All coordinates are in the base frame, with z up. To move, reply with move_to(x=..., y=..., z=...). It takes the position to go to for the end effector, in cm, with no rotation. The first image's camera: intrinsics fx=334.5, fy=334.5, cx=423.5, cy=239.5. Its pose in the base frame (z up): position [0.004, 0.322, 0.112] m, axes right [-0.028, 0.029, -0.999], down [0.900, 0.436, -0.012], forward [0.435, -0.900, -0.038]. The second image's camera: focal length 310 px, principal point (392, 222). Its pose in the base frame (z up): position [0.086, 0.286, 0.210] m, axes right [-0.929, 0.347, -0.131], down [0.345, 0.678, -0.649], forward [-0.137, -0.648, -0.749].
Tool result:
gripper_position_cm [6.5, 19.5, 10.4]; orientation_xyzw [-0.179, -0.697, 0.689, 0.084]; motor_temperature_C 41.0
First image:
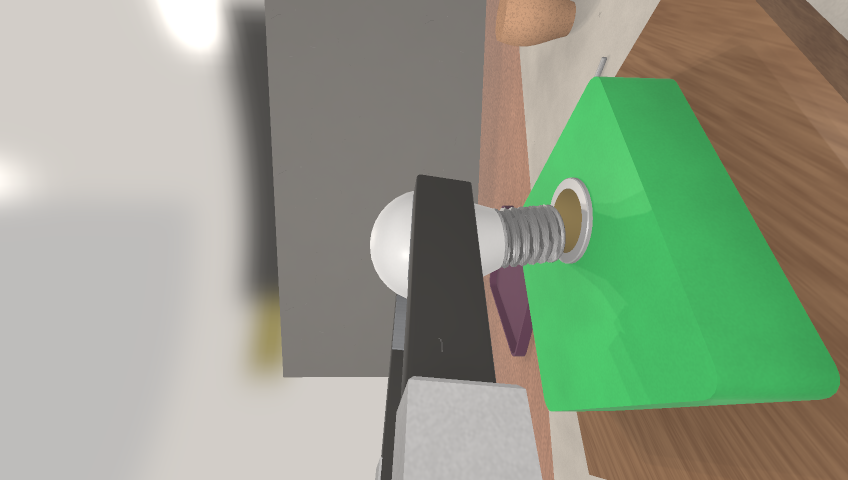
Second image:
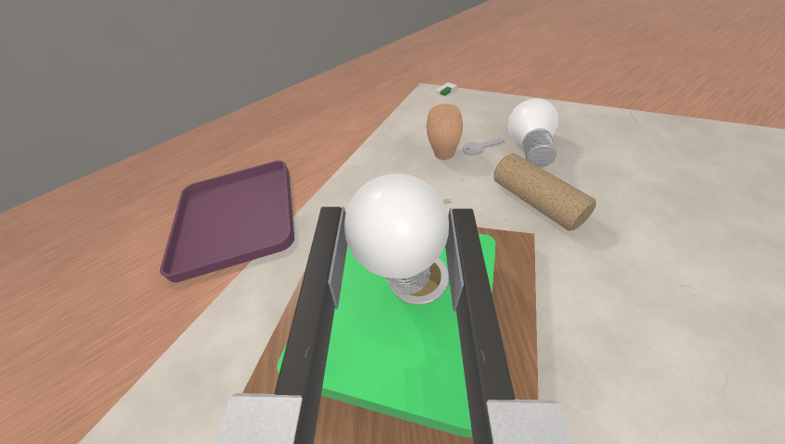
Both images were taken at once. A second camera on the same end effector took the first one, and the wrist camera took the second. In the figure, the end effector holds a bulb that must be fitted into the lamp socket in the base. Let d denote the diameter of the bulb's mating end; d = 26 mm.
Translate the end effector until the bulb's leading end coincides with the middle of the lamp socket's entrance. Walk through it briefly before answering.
Now at [6.5, 19.5, 10.4]
Move by [-0.6, 0.0, -0.5]
x: 6.5 - 0.6 = 5.9
y: 19.5 + 0.0 = 19.5
z: 10.4 - 0.5 = 9.9
Final answer: move_to(x=5.9, y=19.5, z=9.9)

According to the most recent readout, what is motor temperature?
41.0 C

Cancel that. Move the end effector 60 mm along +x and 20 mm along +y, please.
move_to(x=12.5, y=21.5, z=10.4)
